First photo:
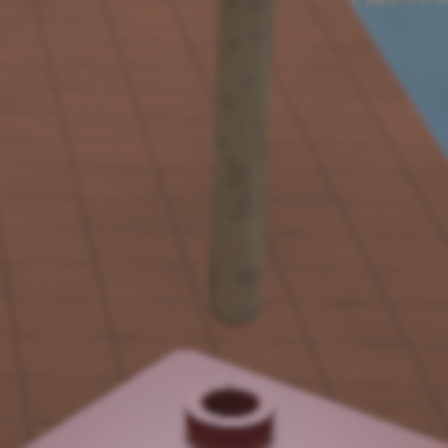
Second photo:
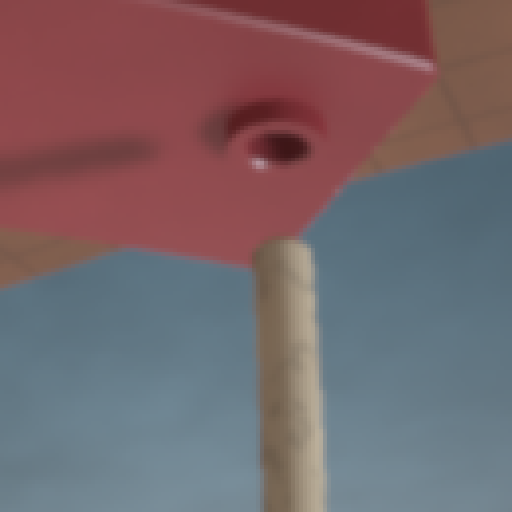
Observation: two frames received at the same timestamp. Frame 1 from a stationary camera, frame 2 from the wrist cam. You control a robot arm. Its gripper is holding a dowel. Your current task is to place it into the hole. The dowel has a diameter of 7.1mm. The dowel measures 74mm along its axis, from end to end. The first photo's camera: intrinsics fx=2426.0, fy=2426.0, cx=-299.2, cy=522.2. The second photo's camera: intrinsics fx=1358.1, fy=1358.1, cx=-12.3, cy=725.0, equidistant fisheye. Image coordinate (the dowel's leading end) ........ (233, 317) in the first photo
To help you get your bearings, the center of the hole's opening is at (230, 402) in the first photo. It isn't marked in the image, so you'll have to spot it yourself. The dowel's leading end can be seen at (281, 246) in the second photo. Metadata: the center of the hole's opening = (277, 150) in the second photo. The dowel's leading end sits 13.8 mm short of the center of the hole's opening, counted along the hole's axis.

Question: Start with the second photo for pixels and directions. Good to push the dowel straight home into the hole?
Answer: Yes. It's lined up and straight, so guide it straight in.
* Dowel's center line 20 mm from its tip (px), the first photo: (238, 186)
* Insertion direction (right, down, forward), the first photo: [0.09, 0.83, 0.55]
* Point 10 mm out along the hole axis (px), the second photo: (281, 218)
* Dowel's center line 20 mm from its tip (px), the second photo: (289, 398)
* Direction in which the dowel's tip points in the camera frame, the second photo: [0.03, -0.99, 0.16]
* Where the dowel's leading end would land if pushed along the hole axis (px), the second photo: (275, 151)
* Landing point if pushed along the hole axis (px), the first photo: (230, 403)
